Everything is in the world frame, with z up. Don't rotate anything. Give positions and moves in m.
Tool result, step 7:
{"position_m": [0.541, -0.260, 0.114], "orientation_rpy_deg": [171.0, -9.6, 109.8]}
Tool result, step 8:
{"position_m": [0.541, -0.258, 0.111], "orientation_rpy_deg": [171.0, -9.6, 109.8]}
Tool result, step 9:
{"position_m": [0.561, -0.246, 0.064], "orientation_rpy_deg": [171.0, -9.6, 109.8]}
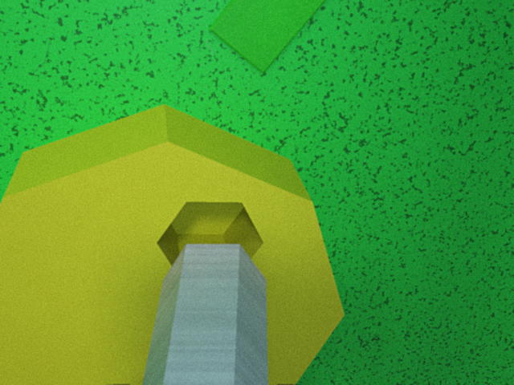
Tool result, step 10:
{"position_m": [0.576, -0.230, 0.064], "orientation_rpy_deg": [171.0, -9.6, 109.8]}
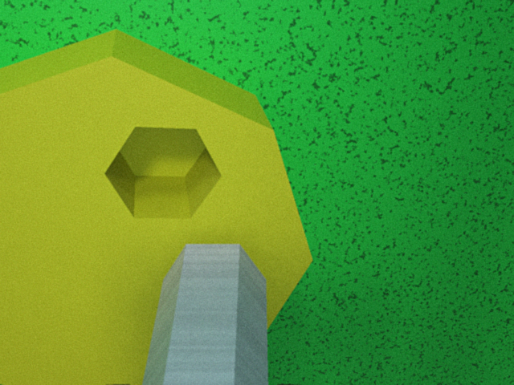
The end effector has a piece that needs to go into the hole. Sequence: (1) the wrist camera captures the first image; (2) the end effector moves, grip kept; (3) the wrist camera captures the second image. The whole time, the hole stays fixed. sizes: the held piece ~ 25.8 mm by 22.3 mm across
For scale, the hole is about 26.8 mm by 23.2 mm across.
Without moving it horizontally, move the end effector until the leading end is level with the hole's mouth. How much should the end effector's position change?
[0.000, 0.000, -0.003]
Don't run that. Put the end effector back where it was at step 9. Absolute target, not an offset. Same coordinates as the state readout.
[0.561, -0.246, 0.064]
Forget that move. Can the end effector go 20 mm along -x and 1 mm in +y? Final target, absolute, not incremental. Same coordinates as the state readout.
[0.556, -0.229, 0.064]
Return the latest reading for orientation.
[171.0, -9.6, 109.8]
